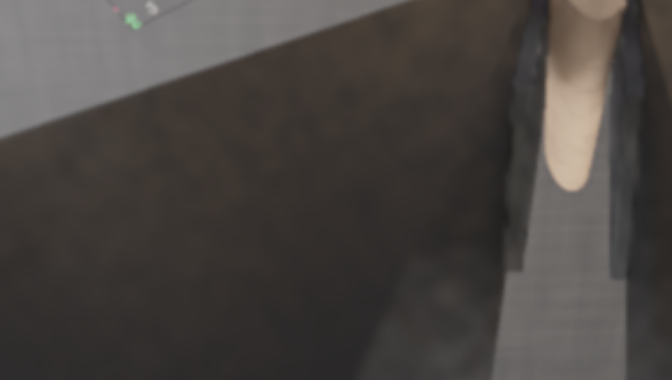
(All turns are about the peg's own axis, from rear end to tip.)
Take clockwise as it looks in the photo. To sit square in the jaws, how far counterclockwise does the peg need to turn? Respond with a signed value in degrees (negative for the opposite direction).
-15

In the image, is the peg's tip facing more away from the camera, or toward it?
Away

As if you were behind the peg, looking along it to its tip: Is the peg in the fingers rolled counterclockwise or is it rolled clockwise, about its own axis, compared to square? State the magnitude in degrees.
15° counterclockwise

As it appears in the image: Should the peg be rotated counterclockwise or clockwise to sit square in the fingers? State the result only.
Clockwise
